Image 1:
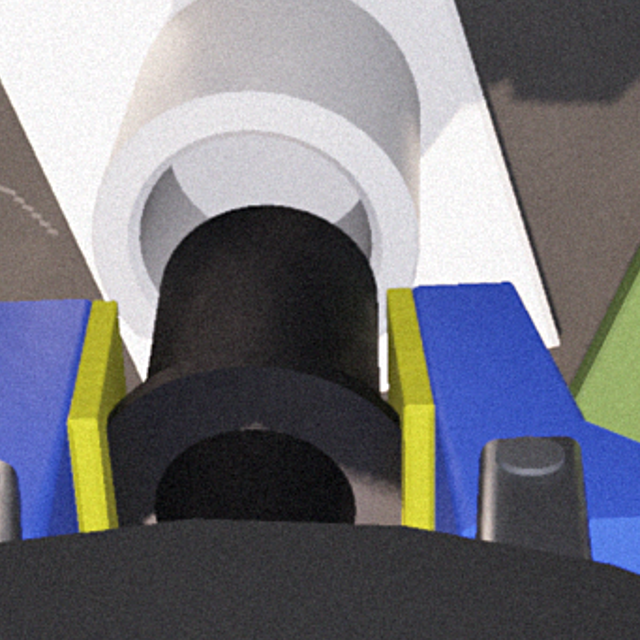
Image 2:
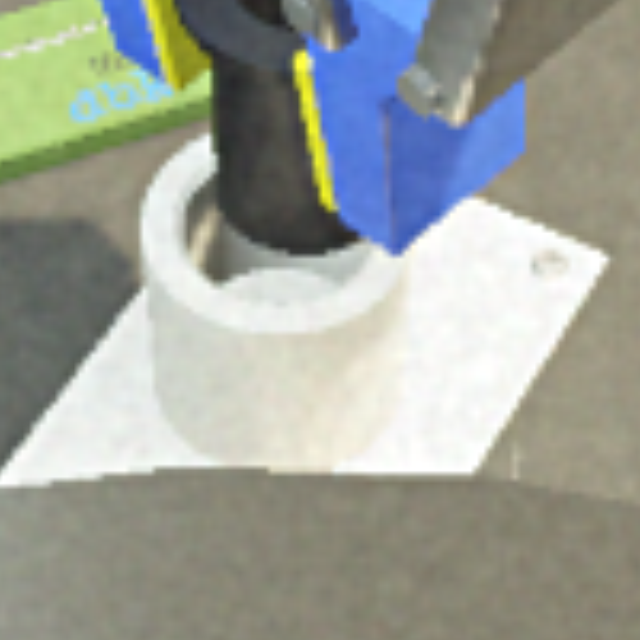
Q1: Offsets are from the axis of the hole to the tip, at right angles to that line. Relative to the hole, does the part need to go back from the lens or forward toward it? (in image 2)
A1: Forward toward the lens, 4 mm.
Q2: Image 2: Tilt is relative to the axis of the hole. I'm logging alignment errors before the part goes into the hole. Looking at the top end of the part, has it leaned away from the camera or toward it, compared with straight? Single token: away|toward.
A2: away
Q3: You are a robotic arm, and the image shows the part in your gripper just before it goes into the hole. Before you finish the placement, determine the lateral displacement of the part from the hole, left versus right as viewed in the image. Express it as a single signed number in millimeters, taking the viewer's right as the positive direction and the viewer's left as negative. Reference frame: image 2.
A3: +3 mm
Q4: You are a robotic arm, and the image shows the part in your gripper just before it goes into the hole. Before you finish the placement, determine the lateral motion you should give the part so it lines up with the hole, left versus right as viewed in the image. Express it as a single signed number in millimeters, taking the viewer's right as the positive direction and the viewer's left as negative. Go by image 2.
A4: -3 mm
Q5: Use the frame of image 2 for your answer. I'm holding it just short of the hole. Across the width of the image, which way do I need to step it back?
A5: To the left.
